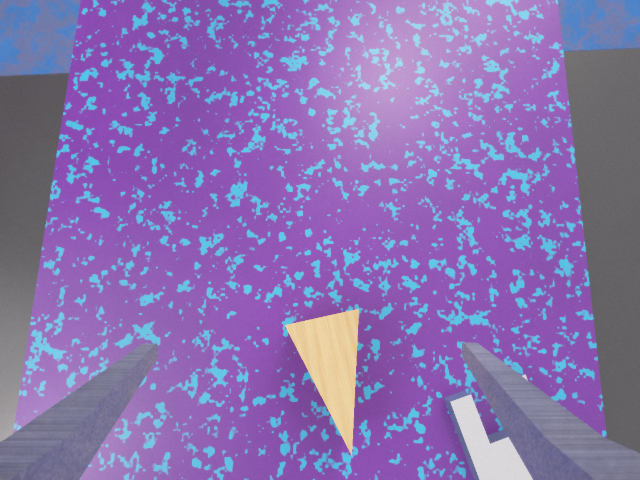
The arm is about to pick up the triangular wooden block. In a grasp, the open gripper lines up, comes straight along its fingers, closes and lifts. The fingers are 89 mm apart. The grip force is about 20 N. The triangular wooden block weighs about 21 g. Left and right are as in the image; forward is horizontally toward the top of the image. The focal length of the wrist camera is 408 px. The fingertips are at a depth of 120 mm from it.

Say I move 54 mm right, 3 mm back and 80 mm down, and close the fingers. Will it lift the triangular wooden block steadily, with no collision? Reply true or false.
false

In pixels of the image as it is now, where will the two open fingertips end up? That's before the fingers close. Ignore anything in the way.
(332, 344) and (515, 343)

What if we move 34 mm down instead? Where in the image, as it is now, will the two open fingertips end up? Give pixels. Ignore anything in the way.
(192, 343) and (431, 342)

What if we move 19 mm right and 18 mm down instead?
(234, 345) and (499, 344)

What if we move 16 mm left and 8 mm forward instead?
(106, 322) and (406, 321)

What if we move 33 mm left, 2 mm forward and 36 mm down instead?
(107, 337) and (341, 336)

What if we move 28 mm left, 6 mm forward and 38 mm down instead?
(123, 325) and (353, 325)

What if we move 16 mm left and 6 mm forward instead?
(105, 328) and (406, 327)

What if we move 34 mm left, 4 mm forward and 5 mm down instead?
(52, 333) and (343, 332)
